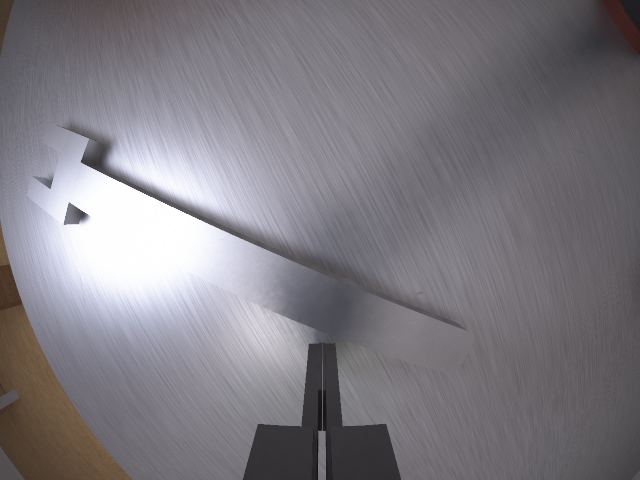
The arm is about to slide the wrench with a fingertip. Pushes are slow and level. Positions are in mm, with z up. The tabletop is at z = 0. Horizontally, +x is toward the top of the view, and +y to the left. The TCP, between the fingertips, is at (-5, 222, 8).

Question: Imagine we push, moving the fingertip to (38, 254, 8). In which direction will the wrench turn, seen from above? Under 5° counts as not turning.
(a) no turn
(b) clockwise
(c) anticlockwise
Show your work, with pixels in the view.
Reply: The push goes from (322, 361) to (244, 265).
In the view, it goes mostly up.
The center of mass is at (172, 231).
The push's line passes right of the center of mass.
Pushing up, right of the center of mass, turns it counterclockwise.
Answer: c

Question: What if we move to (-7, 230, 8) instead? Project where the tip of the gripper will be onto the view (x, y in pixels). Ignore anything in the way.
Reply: (305, 365)

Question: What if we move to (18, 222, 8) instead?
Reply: (322, 313)

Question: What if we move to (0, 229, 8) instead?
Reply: (305, 352)

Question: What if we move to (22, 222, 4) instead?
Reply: (322, 301)

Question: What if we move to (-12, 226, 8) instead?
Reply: (312, 375)
